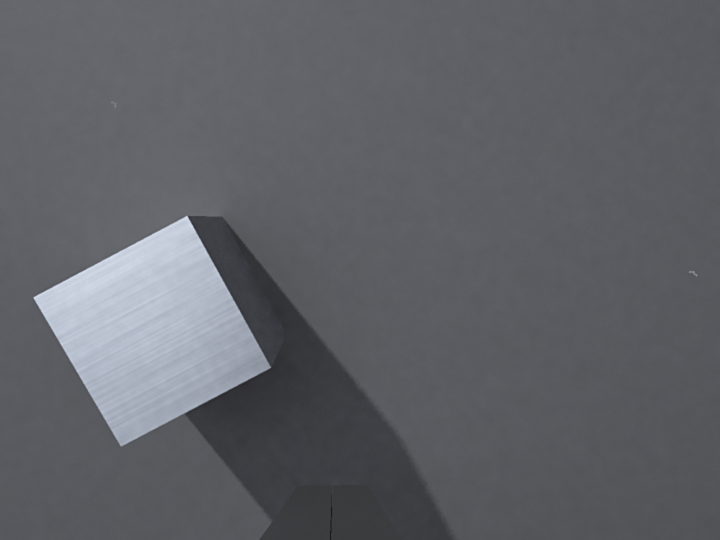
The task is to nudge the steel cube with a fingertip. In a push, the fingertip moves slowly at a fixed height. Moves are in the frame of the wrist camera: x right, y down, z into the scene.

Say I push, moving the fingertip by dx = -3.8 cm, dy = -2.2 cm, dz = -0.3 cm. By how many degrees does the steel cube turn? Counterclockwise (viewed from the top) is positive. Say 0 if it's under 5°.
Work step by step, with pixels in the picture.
The push goes from (332, 493) to (148, 390).
In the picture, it goes mostly left.
The center of mass is at (177, 318). Projected to the push's height, it's at (164, 326).
The push's line passes below the center of mass.
Pushing left, below the center of mass, turns it clockwise.
Answer: -28
